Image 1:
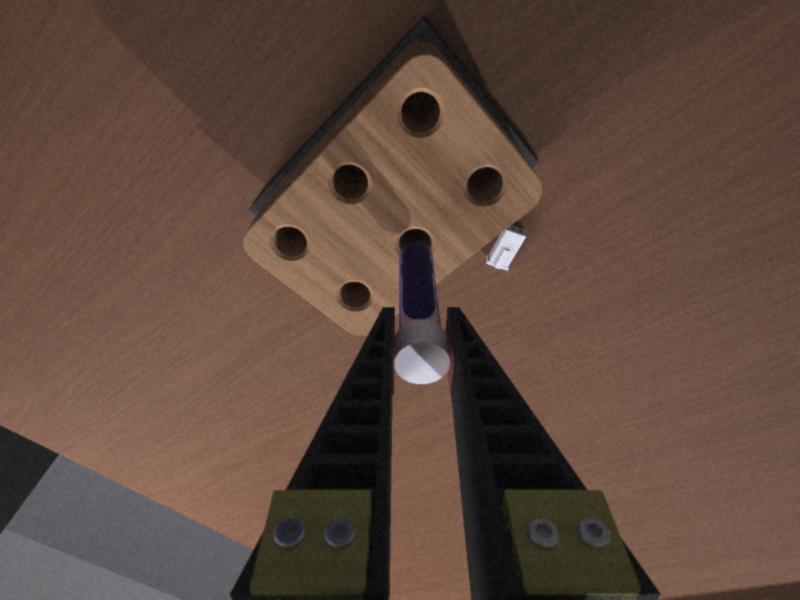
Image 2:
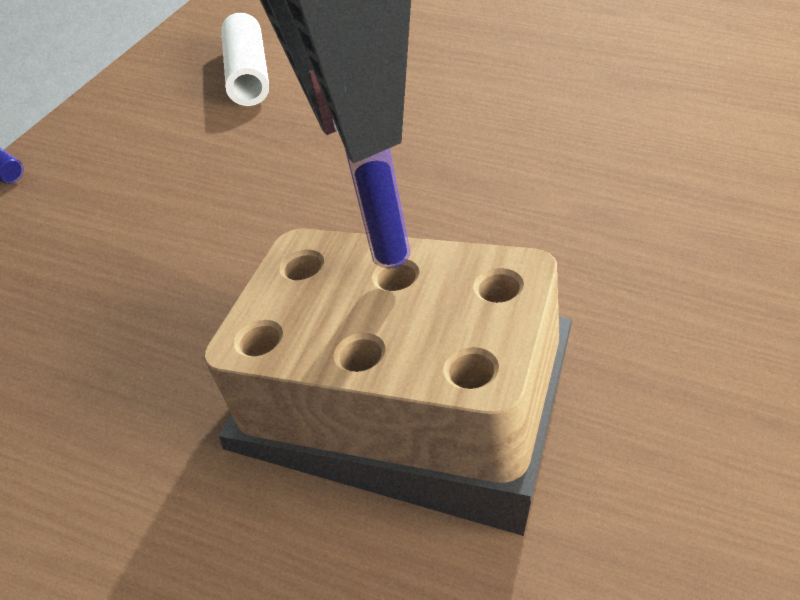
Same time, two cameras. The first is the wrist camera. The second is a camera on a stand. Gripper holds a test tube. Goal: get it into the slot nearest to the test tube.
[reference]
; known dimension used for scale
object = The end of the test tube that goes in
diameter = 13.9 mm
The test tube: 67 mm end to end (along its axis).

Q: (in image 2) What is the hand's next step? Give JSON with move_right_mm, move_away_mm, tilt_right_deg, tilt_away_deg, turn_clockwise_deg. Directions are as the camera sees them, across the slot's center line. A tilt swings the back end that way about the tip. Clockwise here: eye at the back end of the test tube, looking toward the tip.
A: {"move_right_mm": 0.0, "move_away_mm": 0.0, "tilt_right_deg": 0, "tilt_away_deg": 0, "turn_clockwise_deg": 0}
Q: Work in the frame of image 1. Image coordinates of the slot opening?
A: (415, 245)
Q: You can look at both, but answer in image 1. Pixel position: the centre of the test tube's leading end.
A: (415, 255)
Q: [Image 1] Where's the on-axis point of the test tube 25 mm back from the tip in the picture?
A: (417, 287)
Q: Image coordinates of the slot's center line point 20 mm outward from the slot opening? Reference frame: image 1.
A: (416, 268)
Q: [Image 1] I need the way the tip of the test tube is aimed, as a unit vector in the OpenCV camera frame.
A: [0.00, -0.57, 0.82]
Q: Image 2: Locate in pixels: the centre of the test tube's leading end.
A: (391, 256)
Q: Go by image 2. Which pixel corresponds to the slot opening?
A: (395, 274)
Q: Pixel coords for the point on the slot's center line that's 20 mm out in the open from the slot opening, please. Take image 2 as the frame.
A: (386, 232)
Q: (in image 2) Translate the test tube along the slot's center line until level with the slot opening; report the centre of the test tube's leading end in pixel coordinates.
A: (395, 274)
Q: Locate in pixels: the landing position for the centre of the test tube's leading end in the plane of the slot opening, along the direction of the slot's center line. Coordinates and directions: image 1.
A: (415, 245)
